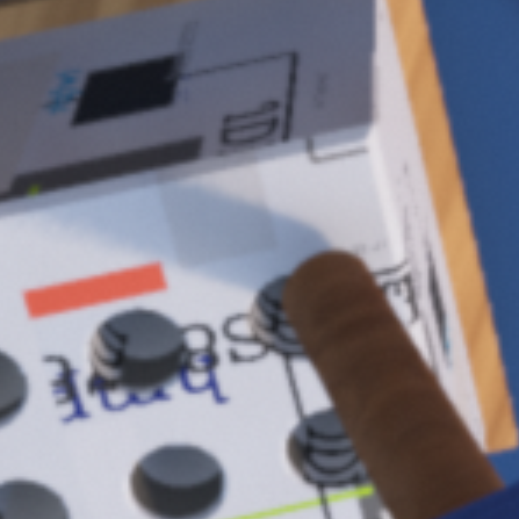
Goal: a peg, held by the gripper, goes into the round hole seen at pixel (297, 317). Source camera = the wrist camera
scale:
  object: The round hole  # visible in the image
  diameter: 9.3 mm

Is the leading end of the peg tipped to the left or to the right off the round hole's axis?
left
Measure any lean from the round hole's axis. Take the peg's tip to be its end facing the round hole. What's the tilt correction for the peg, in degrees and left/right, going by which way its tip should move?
17.2° right
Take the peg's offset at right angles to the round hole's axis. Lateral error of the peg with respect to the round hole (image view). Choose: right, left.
Right
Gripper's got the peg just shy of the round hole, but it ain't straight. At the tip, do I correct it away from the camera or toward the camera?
Toward
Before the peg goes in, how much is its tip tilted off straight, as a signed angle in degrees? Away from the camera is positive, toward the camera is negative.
+3.4°
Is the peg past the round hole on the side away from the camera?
No
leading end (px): (326, 289)
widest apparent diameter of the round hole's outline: 98 px
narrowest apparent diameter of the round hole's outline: 84 px
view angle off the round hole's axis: 32.7 degrees
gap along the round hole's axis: 3.8 mm
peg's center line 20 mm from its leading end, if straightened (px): (318, 420)
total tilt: 17.5 degrees
